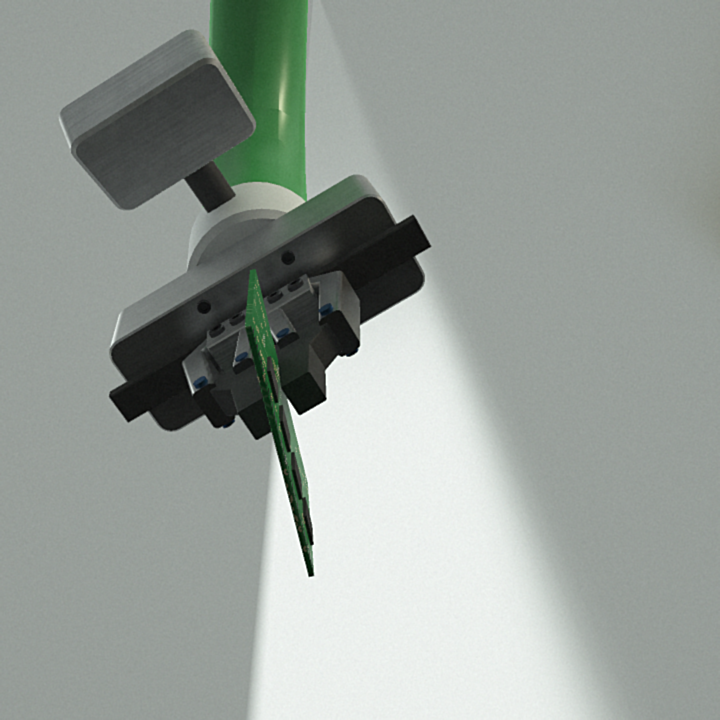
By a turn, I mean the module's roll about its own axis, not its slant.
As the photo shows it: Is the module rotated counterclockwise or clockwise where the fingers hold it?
Clockwise
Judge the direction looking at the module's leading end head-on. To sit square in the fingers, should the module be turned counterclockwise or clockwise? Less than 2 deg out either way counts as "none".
Counterclockwise
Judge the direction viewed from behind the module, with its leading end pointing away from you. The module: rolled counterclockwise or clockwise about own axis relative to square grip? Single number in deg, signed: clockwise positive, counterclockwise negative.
-18.0
